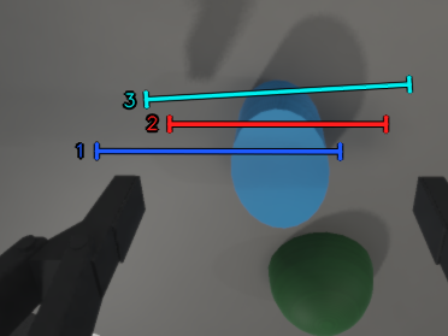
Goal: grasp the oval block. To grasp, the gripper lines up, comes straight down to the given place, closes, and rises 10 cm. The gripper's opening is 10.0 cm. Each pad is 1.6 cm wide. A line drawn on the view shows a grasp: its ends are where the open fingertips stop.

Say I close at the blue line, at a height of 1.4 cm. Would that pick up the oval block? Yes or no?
Yes
